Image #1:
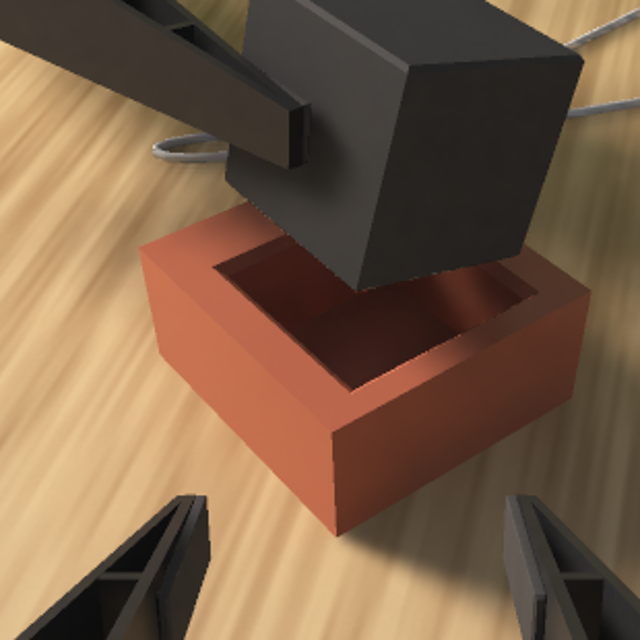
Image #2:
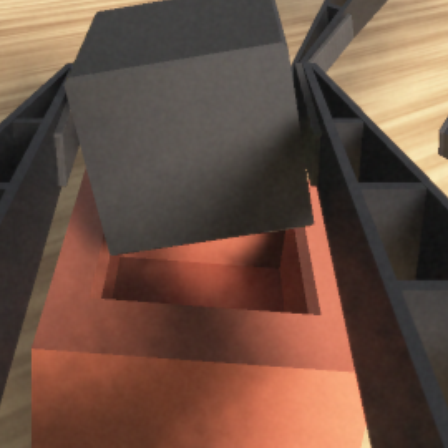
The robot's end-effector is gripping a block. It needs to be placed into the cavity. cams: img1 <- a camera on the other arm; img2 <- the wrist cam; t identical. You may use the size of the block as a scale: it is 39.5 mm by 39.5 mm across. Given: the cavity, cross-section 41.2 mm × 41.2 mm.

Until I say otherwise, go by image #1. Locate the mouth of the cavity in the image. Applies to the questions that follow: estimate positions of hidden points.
(374, 279)

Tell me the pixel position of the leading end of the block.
(372, 221)

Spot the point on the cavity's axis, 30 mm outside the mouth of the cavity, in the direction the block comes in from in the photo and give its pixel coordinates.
(373, 138)

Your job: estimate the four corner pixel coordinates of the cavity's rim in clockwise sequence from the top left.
(226, 267), (391, 193), (525, 291), (353, 382)

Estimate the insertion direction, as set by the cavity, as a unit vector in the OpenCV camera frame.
[0.00, 0.66, 0.75]

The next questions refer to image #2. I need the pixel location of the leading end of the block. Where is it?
(211, 189)

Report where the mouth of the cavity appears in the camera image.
(206, 237)

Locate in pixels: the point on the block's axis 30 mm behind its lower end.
(185, 60)

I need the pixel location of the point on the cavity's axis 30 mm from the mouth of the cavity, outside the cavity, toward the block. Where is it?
(219, 116)

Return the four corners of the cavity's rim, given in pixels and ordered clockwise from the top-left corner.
(123, 180), (290, 194), (310, 307), (101, 291)

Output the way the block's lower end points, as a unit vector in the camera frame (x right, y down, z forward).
[0.18, 0.92, 0.36]

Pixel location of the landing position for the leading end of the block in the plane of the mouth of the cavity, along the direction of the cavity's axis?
(206, 239)

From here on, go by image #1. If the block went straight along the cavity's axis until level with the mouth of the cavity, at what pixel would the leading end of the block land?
(372, 277)

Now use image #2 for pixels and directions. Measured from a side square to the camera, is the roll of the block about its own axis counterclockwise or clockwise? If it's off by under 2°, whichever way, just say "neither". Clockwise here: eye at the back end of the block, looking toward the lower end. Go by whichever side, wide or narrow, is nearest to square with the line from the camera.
Clockwise

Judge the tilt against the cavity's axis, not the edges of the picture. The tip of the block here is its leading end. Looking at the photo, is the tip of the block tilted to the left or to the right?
To the right.

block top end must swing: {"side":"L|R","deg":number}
{"side":"R","deg":15}

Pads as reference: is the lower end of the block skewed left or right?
Right

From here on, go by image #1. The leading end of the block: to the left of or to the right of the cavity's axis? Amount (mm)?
Left, 0.3 mm
